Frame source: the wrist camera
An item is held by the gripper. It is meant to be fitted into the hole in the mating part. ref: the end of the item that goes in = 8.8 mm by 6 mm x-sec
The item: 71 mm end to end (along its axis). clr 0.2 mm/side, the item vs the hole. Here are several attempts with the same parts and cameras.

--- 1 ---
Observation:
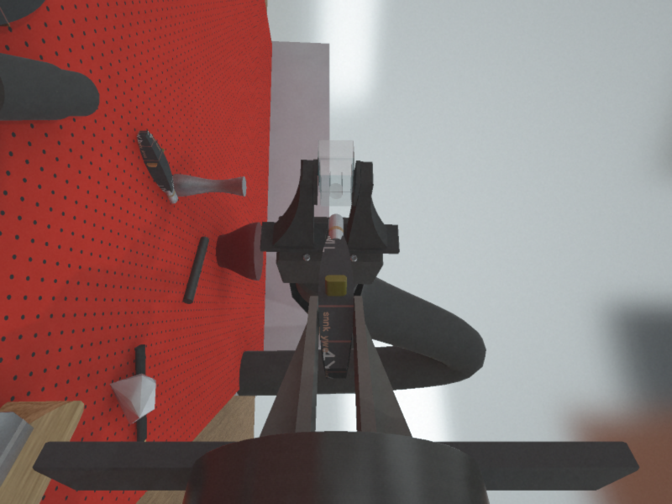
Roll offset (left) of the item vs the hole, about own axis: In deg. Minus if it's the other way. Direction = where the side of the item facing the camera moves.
0

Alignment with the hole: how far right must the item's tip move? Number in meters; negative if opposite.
0.000

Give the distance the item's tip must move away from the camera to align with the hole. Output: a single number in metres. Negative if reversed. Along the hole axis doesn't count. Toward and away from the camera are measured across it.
0.000
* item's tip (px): (336, 221)
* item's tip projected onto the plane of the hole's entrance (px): (336, 191)
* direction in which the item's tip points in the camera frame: [0.00, -0.70, 0.72]

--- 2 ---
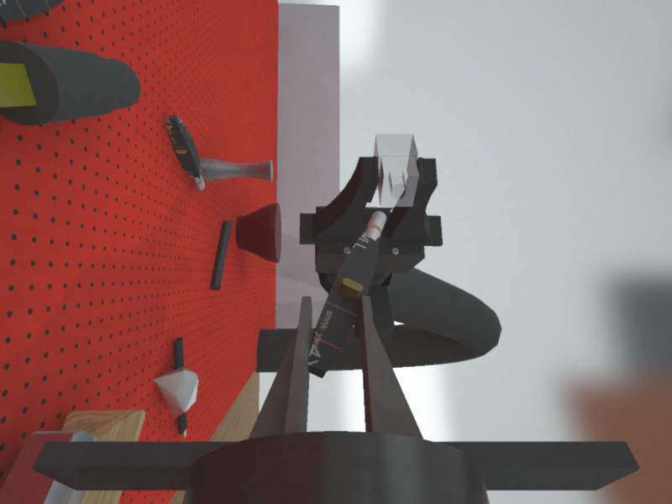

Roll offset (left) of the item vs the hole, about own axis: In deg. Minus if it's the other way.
-13

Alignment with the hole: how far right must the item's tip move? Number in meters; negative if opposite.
0.010
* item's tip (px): (378, 218)
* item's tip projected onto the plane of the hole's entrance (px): (375, 192)
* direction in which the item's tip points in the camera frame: [0.35, -0.72, 0.61]

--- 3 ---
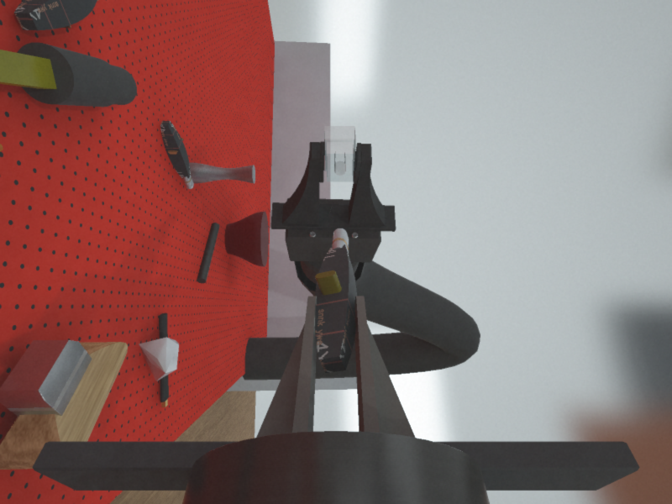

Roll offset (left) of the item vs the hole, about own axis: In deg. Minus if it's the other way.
16

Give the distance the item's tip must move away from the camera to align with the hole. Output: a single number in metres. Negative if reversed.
0.000
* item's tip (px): (341, 236)
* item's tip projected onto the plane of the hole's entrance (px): (340, 168)
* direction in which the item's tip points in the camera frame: [0.05, -0.56, 0.83]

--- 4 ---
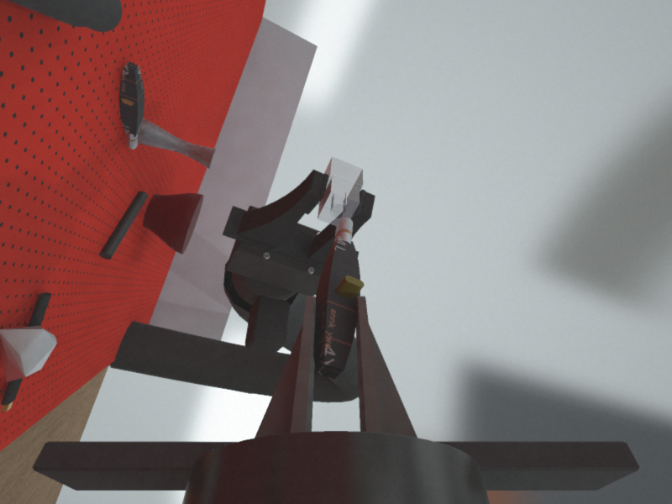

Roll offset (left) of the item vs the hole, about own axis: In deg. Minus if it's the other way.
-3

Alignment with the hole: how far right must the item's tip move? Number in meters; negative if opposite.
-0.003

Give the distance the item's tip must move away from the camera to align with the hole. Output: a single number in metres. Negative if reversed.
0.008
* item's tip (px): (344, 224)
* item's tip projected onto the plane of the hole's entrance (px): (345, 197)
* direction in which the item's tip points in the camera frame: [0.08, -0.67, 0.74]

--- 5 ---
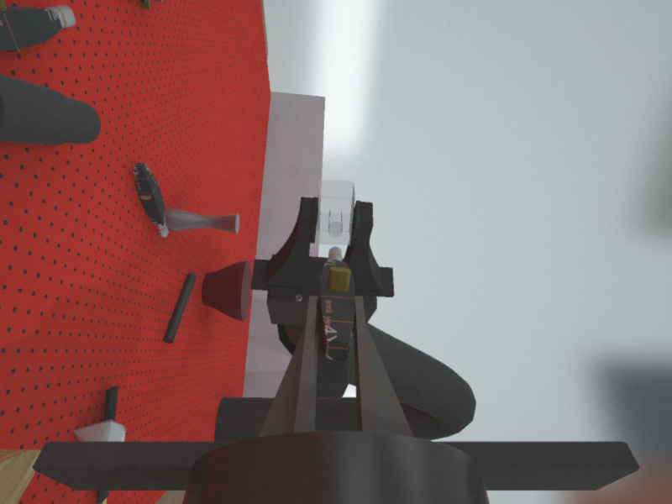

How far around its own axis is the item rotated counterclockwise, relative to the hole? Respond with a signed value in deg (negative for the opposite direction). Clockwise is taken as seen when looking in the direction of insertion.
-3

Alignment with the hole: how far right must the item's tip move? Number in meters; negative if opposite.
0.000

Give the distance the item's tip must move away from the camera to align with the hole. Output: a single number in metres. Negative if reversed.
-0.007
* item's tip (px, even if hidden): (334, 255)
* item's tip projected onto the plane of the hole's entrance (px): (334, 241)
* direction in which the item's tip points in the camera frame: [-0.01, -0.37, 0.93]

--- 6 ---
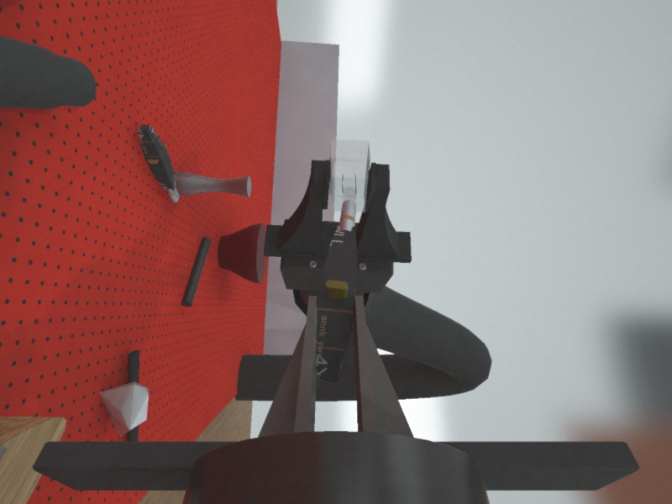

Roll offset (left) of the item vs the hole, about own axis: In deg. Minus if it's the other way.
1

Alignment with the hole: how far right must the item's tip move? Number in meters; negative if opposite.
0.000

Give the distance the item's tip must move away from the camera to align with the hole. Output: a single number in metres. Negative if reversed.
0.002
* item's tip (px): (349, 206)
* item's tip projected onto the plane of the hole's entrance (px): (349, 192)
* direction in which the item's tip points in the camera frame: [0.12, -0.82, 0.56]

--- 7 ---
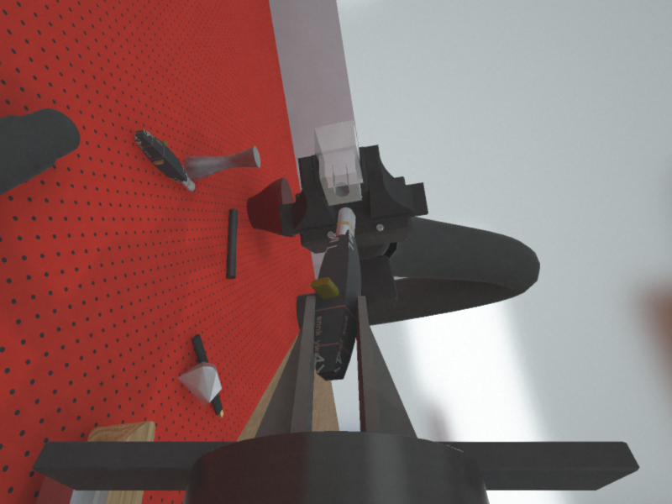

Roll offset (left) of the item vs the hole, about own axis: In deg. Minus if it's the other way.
15

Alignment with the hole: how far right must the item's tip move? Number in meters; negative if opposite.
-0.002

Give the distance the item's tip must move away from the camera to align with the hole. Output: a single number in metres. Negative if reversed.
-0.004
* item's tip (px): (347, 214)
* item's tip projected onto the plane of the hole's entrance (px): (345, 196)
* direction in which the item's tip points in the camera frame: [0.09, -0.76, 0.65]
